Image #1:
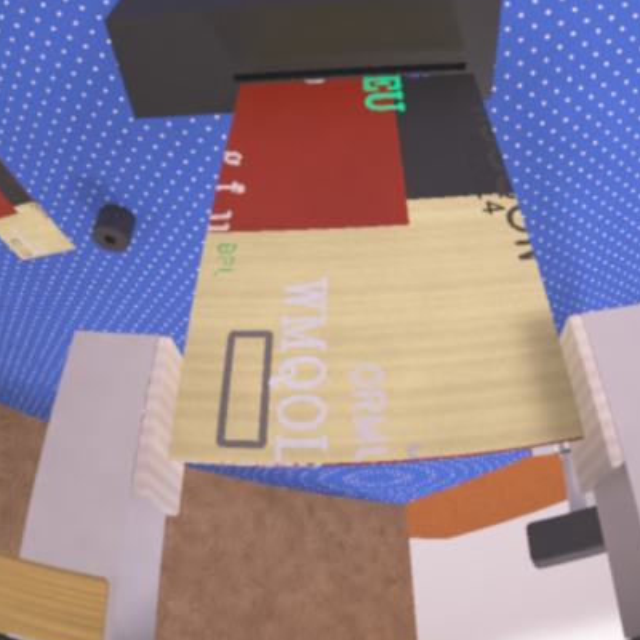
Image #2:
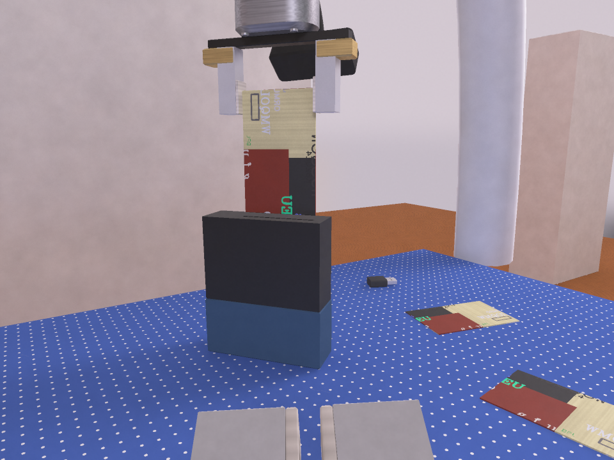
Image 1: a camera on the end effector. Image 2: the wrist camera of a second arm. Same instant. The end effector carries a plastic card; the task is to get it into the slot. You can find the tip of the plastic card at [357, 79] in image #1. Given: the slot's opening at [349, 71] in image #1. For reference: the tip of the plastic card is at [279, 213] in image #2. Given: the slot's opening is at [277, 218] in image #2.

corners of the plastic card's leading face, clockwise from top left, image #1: [246, 83], [467, 73], [466, 76], [247, 87]
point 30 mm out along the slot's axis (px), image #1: [352, 156]
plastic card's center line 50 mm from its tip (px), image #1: [365, 248]
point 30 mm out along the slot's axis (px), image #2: [277, 176]
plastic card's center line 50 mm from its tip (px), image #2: [278, 142]
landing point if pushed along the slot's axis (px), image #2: [279, 218]
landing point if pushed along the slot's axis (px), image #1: [356, 71]
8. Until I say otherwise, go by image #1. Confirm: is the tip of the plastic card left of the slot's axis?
no
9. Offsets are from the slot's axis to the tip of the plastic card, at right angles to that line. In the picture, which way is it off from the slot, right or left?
right
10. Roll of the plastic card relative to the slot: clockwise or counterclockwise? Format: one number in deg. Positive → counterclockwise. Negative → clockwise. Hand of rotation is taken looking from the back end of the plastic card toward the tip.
0.0
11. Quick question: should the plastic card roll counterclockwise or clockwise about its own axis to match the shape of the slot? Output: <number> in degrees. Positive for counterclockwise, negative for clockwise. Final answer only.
0.0
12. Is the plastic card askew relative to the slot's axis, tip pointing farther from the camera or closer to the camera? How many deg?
farther, 0.7°
